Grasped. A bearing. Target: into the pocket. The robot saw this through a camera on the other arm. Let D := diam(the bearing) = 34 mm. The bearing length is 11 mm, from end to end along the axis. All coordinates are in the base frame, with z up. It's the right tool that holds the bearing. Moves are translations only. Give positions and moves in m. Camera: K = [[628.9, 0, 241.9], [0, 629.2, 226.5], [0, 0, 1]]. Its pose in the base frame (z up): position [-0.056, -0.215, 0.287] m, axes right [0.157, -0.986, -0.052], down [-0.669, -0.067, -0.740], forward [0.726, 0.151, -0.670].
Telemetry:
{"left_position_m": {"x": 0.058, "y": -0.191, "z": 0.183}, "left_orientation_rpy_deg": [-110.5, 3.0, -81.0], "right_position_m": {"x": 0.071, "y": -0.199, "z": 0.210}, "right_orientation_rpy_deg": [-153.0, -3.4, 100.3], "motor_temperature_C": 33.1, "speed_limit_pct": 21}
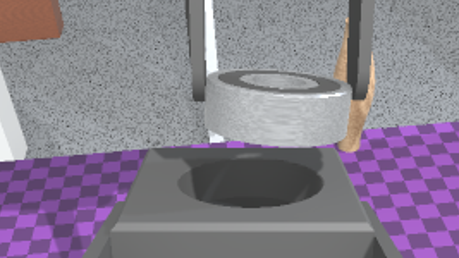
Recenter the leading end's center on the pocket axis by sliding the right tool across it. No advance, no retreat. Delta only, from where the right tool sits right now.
{"x": -0.005, "y": 0.005, "z": 0.002}
